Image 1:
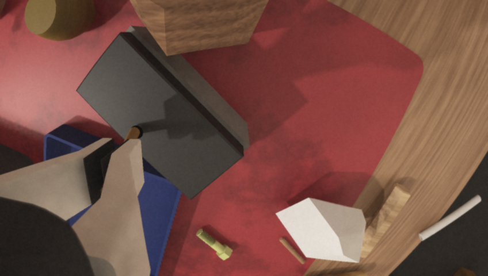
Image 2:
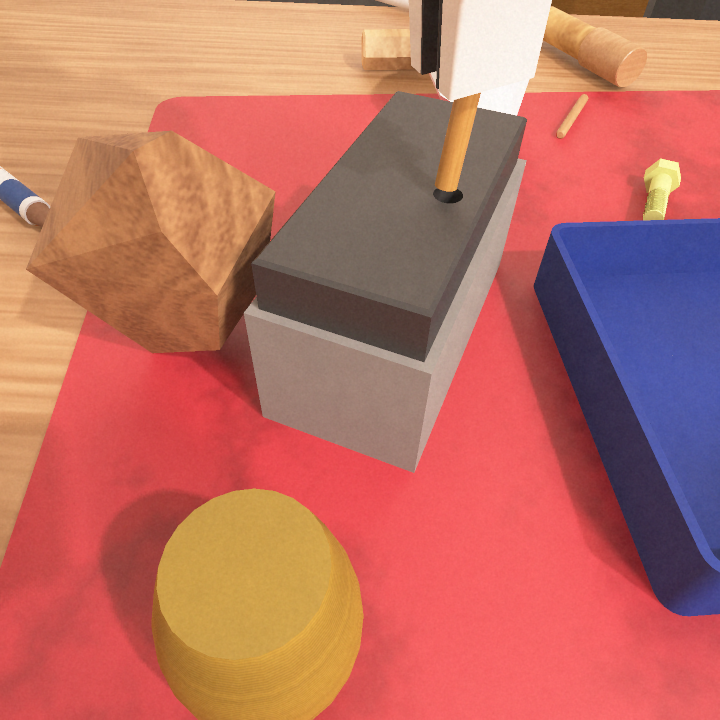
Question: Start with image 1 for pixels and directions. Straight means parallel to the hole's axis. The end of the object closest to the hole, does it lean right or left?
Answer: It leans left.

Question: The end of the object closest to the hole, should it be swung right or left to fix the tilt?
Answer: It should be swung right.

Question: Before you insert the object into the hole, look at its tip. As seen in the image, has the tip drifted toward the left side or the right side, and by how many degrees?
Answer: The left side, 5 degrees

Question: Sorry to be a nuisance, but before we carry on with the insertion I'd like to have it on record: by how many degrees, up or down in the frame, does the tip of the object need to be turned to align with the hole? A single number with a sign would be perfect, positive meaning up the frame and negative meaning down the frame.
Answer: -9°

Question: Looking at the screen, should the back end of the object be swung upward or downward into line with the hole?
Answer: upward

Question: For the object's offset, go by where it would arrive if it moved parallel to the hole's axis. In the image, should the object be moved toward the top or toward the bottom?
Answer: Bottom
